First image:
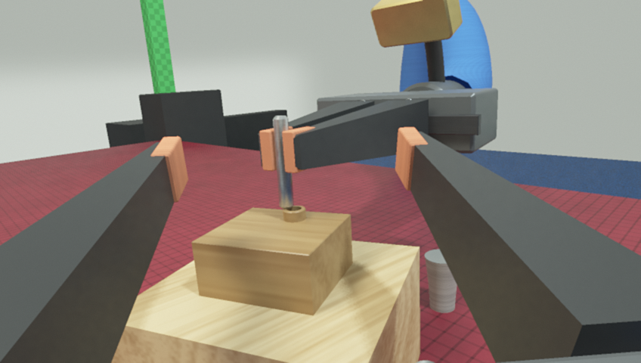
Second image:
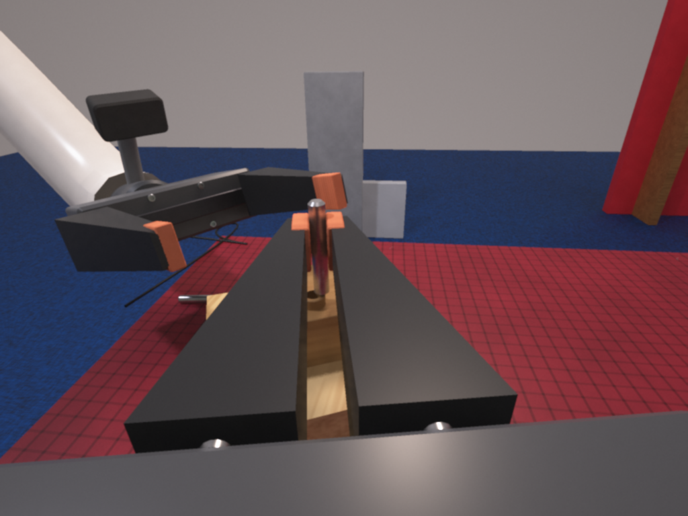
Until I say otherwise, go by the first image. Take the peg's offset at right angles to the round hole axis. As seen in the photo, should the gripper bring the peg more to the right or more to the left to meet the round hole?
It should bring it more to the right.
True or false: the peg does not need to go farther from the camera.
True
